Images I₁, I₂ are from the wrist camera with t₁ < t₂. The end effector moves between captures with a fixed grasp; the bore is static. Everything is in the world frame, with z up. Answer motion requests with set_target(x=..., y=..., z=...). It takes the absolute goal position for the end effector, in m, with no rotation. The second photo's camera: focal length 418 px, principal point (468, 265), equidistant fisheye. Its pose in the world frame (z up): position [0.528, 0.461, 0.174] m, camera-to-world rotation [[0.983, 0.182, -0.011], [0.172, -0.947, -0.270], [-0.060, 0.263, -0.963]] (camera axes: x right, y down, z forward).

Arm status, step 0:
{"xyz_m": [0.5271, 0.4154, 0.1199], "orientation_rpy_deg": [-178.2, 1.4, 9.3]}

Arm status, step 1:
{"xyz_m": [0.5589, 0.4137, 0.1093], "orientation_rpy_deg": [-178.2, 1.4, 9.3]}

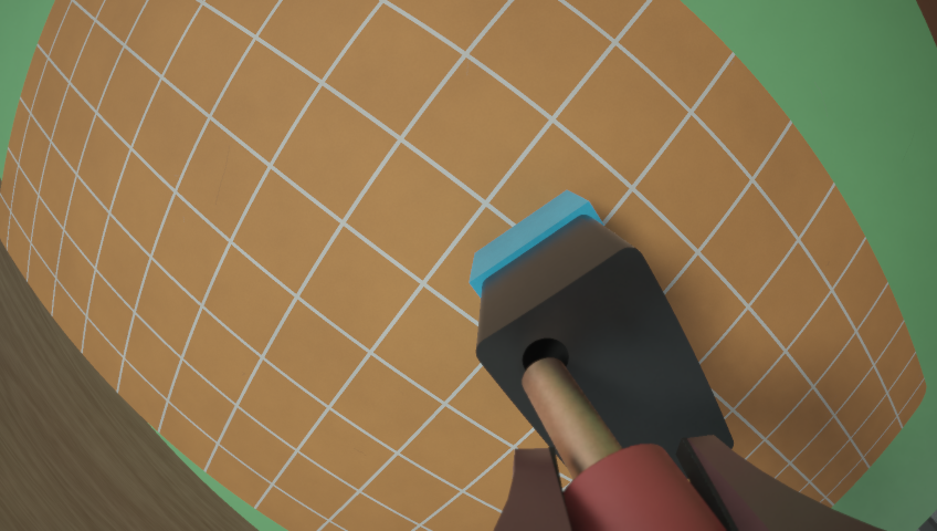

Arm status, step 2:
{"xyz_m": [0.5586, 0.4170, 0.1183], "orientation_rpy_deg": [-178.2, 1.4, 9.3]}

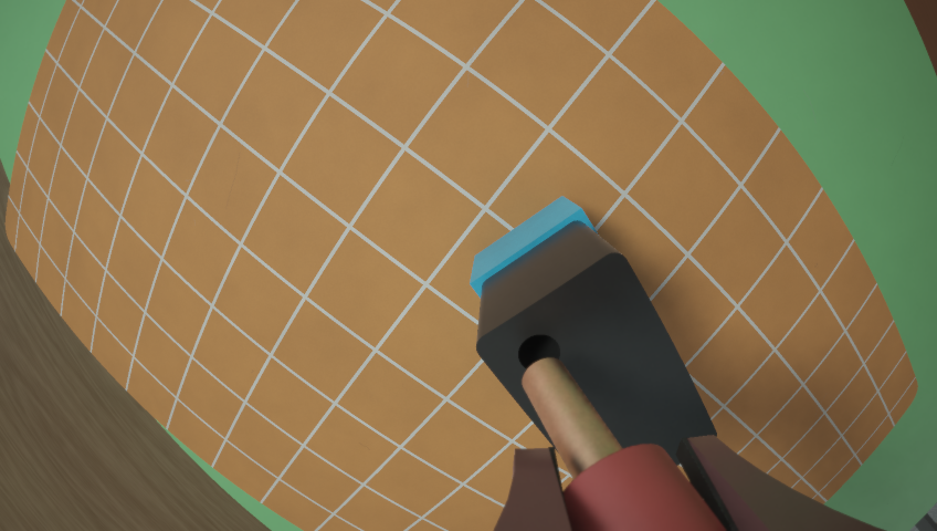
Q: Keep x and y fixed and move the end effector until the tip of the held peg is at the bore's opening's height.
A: set_target(x=0.5586, y=0.4170, z=0.1080)
